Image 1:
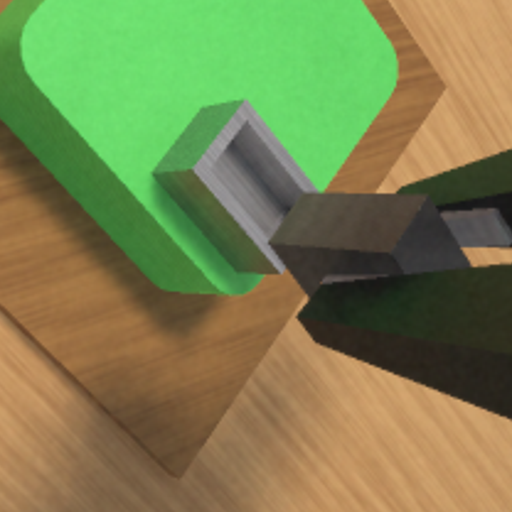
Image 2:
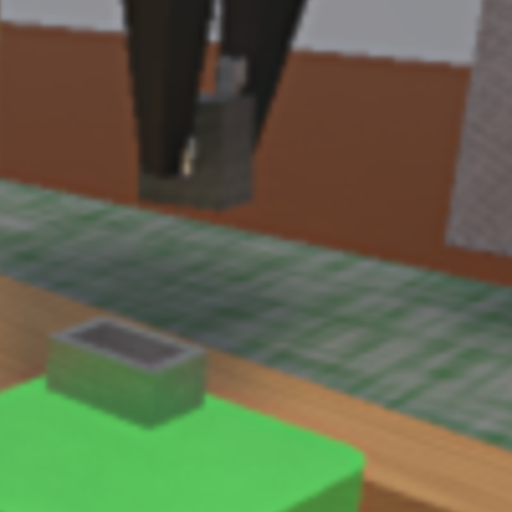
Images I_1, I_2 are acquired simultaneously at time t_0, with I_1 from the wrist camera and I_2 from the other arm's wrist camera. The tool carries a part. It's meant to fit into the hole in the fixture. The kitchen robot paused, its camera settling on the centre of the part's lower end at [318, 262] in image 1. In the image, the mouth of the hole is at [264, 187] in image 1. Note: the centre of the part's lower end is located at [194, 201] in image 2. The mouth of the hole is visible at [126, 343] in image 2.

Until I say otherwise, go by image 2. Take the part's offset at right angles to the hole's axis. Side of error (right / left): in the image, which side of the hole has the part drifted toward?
Right
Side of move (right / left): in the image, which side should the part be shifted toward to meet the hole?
Left
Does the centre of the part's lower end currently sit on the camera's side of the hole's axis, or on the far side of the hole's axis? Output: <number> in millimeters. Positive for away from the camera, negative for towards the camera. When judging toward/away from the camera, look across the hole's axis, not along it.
14.3
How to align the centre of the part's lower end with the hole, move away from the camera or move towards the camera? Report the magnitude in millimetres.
Towards, 14.3 mm
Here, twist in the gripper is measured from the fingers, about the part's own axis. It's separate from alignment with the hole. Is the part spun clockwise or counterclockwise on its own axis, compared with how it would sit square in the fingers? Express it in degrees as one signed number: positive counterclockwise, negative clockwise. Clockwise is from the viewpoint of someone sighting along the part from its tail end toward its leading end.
5
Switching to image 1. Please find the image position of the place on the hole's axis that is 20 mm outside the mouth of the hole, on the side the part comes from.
[345, 182]
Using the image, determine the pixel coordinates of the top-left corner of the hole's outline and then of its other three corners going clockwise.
[246, 120], [314, 205], [281, 253], [210, 168]
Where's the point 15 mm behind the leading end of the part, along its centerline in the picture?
[400, 270]
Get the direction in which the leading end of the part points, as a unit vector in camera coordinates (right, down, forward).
[-0.54, -0.10, 0.84]
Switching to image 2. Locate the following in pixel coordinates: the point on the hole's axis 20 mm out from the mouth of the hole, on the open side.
[132, 253]
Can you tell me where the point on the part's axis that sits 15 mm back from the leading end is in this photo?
[194, 130]
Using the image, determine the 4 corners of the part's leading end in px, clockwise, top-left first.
[138, 201], [169, 192], [252, 201], [221, 211]
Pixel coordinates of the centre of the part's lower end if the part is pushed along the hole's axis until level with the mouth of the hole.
[185, 322]
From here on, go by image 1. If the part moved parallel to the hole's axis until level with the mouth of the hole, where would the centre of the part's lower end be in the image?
[206, 260]
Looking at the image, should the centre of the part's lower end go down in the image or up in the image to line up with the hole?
Up
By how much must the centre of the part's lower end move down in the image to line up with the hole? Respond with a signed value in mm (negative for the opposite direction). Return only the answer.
-12.8
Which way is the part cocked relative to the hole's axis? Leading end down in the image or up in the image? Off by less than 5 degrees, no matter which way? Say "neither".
neither
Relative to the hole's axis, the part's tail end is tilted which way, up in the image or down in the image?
Down
